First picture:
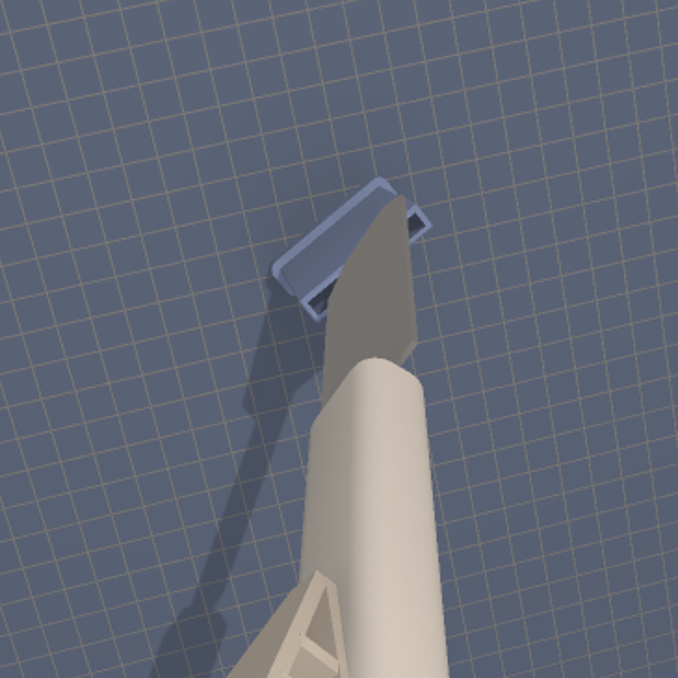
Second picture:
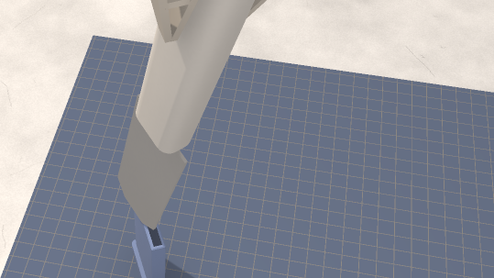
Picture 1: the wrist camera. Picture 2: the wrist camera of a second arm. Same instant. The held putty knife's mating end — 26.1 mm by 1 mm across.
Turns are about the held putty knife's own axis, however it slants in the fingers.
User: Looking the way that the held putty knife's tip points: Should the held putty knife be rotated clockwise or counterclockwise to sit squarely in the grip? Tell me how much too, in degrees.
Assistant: clockwise, 12°
